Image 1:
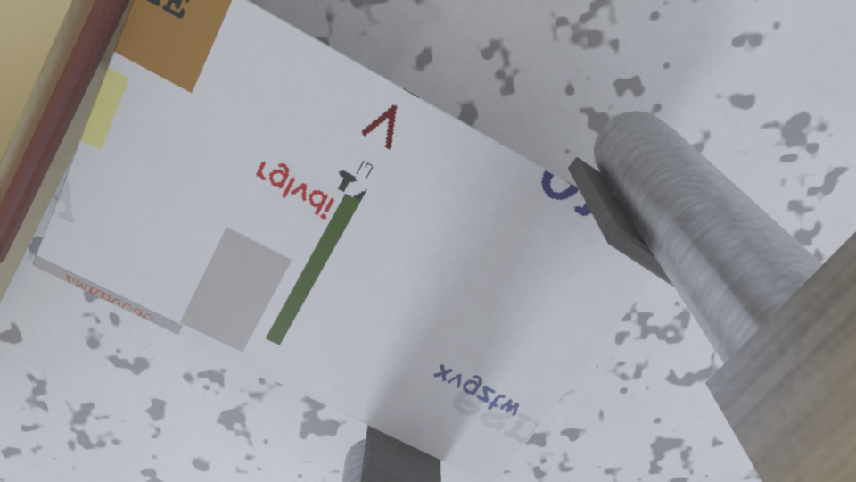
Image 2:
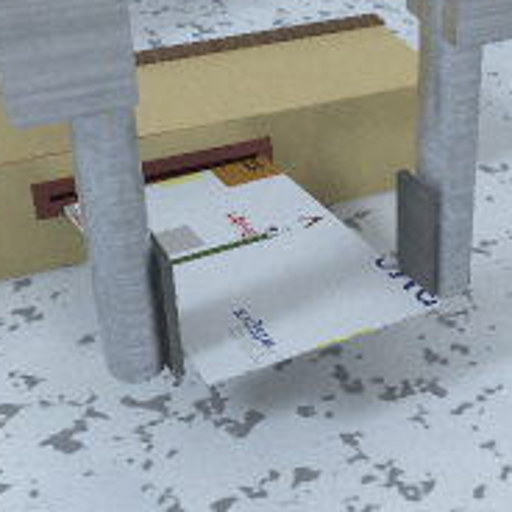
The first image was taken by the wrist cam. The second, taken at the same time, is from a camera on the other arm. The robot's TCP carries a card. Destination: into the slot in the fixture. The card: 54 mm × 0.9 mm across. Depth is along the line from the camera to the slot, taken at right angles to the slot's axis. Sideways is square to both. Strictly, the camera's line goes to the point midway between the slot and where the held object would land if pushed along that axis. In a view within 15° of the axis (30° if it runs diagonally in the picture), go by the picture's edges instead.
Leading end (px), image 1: x=88, y=119
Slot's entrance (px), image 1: x=64, y=114
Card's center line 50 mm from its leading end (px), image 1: x=388, y=274
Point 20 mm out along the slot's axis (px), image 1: x=188, y=185
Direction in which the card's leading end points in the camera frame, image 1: [-0.87, -0.46, -0.17]
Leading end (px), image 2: x=167, y=181
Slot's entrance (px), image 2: x=158, y=178
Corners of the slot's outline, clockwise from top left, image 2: x=52, y=197, x=256, y=155, x=256, y=160, x=54, y=203
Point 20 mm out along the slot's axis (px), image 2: x=184, y=213
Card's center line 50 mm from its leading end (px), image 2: x=253, y=267
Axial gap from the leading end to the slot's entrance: 3 mm
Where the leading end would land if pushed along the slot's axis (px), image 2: x=163, y=176
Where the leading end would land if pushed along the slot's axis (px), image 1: x=67, y=107
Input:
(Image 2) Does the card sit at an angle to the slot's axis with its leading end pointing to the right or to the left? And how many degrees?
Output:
Left, 5°
